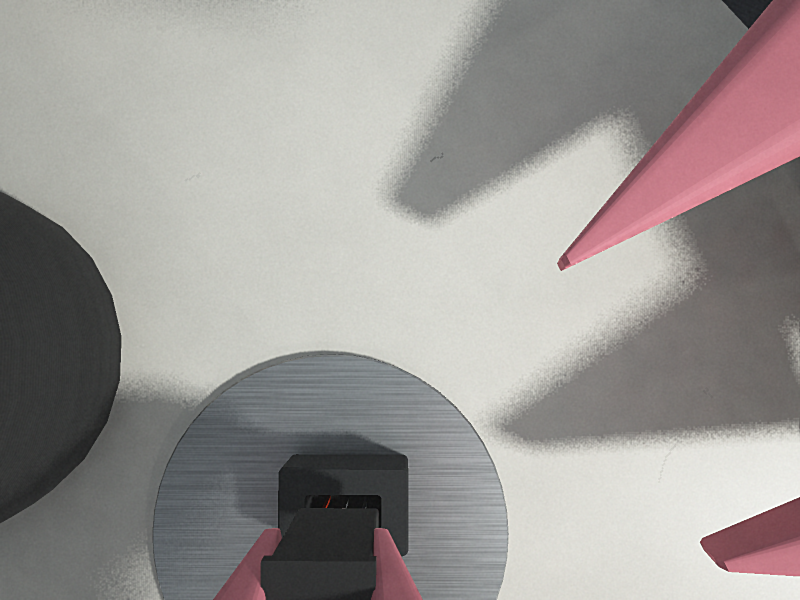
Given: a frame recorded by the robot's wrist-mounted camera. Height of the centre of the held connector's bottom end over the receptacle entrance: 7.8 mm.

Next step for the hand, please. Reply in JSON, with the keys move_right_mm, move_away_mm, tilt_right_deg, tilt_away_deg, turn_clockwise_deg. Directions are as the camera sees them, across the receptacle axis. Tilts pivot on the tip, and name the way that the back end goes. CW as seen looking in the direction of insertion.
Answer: {"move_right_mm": 0.1, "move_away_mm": 0.0, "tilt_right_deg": 0, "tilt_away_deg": 0, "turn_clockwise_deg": 0}
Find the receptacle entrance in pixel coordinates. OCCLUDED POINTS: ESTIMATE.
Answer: [342, 512]
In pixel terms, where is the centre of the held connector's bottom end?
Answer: [338, 525]
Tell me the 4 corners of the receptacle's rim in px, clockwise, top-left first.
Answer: [304, 495], [381, 495], [381, 529], [304, 529]
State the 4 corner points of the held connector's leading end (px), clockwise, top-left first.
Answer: [298, 507], [378, 507], [378, 543], [297, 542]
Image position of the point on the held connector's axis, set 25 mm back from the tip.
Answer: [318, 583]
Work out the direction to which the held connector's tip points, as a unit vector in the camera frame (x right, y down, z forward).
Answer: [0.01, 0.04, 1.00]
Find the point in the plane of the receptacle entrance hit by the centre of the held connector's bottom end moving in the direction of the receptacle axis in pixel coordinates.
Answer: [342, 512]
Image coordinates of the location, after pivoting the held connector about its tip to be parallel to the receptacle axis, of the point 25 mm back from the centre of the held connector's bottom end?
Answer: [319, 583]
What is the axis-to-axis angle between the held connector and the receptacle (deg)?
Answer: 0°
